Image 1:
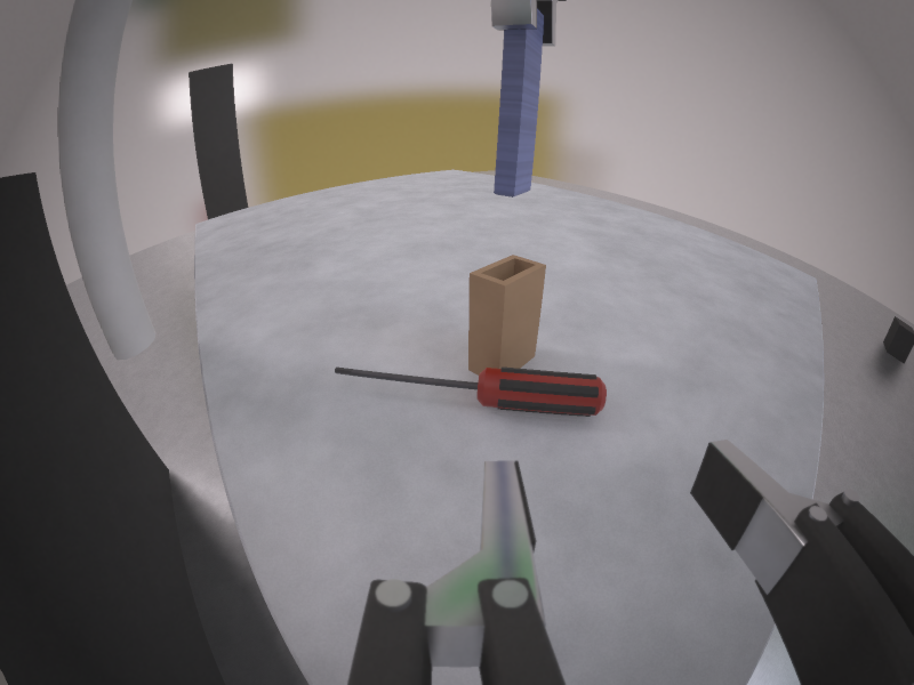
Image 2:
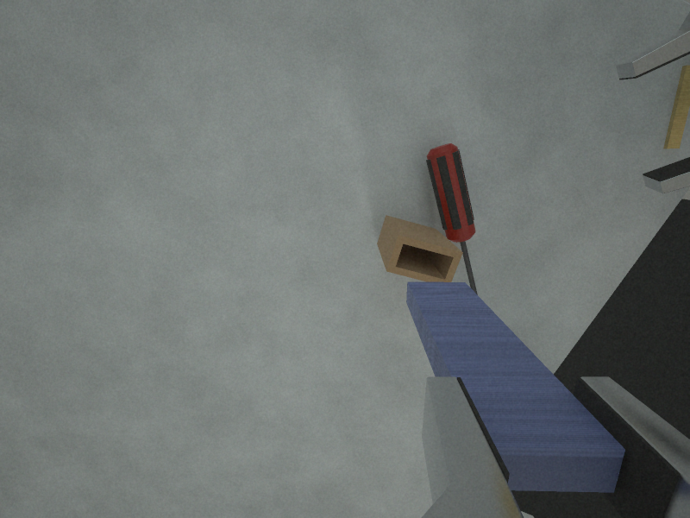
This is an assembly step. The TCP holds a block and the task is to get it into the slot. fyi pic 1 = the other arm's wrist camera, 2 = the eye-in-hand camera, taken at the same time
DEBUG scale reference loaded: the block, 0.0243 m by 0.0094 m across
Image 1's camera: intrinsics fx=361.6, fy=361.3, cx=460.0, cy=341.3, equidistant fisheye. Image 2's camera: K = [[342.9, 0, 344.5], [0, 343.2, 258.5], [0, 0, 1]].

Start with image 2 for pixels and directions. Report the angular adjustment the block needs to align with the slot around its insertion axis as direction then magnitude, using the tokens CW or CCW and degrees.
CW 15
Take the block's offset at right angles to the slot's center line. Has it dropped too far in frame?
Yes
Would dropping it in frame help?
No
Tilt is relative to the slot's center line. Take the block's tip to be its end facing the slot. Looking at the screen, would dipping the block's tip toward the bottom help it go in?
No
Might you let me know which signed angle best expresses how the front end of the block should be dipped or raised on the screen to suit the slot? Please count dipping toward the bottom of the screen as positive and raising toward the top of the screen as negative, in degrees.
-2°
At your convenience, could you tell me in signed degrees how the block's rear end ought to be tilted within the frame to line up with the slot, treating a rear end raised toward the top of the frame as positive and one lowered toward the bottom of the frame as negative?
-2°
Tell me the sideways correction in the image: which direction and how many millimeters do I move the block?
Right, 3.5 mm
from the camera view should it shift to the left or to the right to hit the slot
to the right
